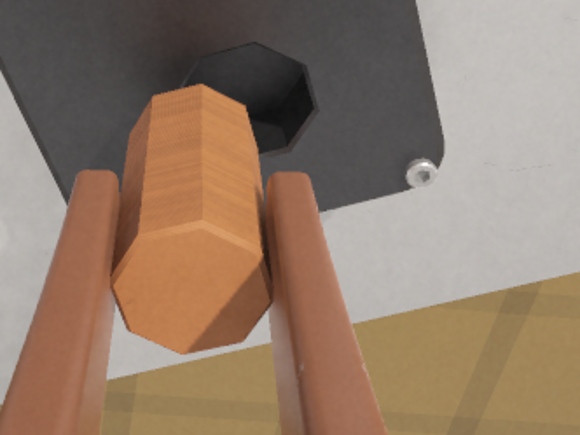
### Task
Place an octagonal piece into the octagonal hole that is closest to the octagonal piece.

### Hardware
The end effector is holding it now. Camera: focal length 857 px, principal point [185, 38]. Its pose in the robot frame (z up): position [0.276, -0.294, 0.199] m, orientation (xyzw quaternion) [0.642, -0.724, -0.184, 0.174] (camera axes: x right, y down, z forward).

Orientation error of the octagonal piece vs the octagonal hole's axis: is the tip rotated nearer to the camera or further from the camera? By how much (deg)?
Further, 6°
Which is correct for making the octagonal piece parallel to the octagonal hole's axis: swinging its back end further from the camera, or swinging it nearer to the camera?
Further
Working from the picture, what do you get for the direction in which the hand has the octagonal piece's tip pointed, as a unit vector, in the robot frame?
[-0.11, -0.02, -0.99]
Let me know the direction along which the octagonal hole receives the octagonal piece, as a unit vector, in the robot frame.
[0.00, 0.00, -1.00]
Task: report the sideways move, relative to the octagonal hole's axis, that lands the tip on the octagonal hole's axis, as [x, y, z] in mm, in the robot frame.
[-0.1, -9.0, 0.0]
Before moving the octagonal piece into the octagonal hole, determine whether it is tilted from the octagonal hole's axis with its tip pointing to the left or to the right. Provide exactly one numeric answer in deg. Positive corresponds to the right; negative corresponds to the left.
1
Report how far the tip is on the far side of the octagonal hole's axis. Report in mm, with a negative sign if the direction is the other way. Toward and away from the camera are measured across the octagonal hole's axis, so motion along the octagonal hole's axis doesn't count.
0.1
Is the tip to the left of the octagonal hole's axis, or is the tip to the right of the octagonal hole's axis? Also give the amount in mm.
Left, 9.0 mm
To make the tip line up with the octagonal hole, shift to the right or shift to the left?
Right
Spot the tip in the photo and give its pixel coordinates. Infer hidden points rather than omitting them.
[193, 139]
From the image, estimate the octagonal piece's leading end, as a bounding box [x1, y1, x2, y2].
[136, 87, 250, 187]
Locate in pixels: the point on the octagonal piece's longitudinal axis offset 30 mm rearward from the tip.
[192, 256]
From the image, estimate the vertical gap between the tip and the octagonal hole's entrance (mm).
7.8 mm
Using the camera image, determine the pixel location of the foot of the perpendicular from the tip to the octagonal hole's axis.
[249, 133]
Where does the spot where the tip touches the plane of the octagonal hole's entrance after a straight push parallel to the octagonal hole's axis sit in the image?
[192, 111]
